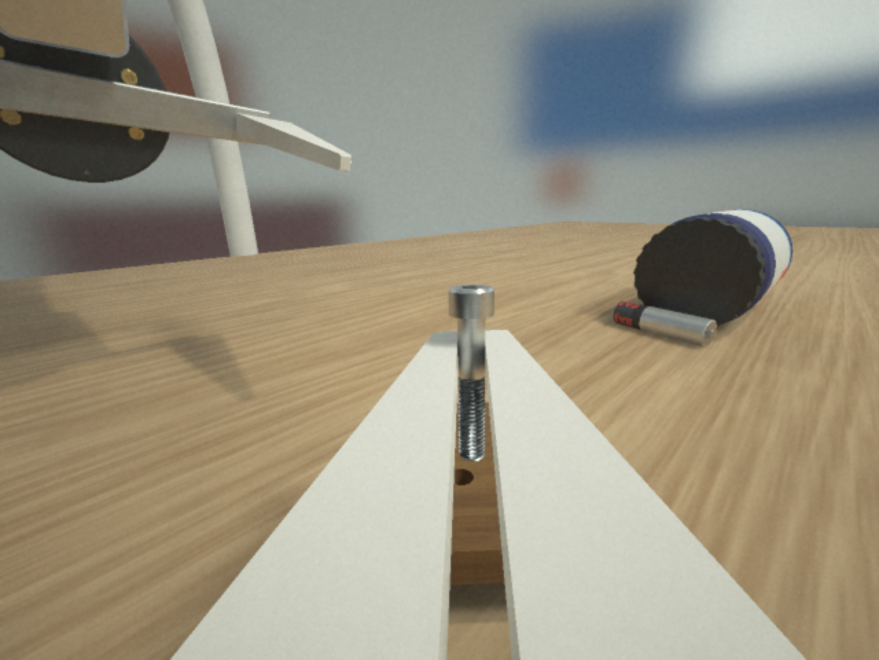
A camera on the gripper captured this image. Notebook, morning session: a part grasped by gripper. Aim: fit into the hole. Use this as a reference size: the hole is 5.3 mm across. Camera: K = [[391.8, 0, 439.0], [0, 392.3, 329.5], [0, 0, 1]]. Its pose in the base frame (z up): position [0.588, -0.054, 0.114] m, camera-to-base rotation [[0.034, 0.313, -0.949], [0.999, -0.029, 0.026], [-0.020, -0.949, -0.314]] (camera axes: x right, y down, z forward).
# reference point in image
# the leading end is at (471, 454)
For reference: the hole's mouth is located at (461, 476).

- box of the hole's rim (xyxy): [448, 468, 473, 485]
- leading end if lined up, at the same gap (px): (461, 435)

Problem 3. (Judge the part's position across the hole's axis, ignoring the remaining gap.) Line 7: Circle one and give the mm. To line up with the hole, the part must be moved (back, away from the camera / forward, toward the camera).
Back, away from the camera, 6 mm

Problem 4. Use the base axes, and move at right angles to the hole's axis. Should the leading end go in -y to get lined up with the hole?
yes
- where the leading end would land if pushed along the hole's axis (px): (471, 498)

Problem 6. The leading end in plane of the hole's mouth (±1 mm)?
no
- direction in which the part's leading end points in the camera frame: [0.02, 0.97, 0.24]
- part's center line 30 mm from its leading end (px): (471, 295)

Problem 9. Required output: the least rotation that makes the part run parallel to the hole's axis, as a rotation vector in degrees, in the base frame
[0, 4, 0]

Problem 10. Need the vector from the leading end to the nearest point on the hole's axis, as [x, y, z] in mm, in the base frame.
[-6.3, -1.5, 0.0]

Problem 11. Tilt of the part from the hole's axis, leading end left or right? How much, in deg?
right, 1°
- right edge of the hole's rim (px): (473, 477)

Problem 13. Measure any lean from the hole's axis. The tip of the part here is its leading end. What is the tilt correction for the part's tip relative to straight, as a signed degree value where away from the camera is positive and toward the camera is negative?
+4°

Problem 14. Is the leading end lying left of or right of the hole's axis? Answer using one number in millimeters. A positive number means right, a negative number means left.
2

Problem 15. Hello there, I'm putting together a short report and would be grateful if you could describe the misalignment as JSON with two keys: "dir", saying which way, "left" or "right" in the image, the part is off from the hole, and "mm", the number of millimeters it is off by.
{"dir": "right", "mm": 2}

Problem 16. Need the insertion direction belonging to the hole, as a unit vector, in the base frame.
[0.00, 0.00, -1.00]
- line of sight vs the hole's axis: 51°
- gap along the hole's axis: 10 mm
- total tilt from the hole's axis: 4°
